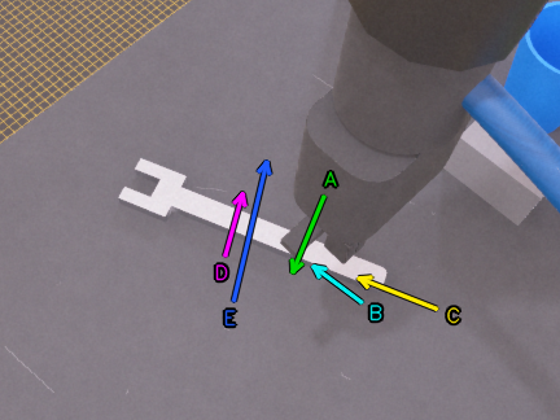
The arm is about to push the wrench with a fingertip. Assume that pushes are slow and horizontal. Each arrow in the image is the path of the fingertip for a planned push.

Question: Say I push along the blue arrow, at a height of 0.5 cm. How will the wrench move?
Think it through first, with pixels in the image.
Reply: The push goes from (233, 300) to (266, 162).
In the image, it goes mostly up.
The center of mass is at (240, 225).
The push's line passes right of the center of mass.
Pushing up, right of the center of mass, turns it counterclockwise.
Answer: It slides, and turns counterclockwise by about 45° (seen from above).
